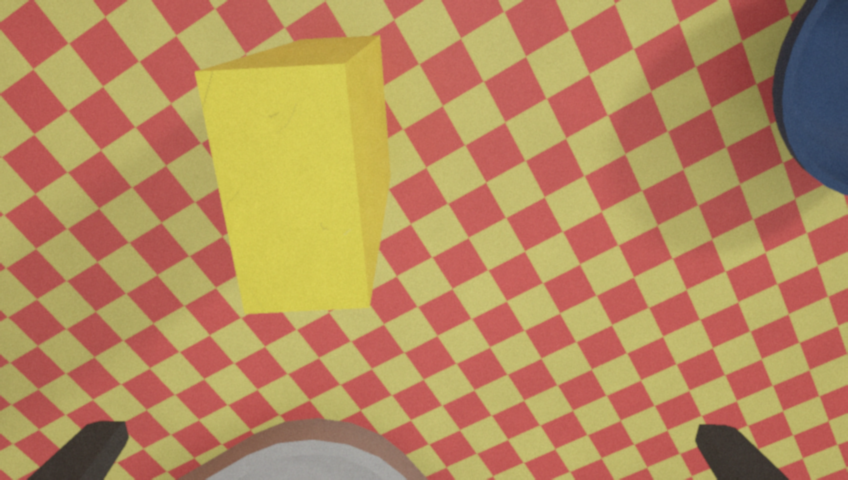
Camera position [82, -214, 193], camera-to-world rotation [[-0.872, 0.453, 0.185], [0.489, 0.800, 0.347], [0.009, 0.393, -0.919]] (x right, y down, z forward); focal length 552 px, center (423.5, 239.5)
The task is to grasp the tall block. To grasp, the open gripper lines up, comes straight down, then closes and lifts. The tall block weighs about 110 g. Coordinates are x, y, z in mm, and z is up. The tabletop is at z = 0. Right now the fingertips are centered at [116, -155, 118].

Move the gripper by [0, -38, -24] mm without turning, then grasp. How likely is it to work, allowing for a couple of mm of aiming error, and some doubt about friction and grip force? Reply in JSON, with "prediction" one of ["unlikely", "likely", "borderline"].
{"prediction": "borderline"}
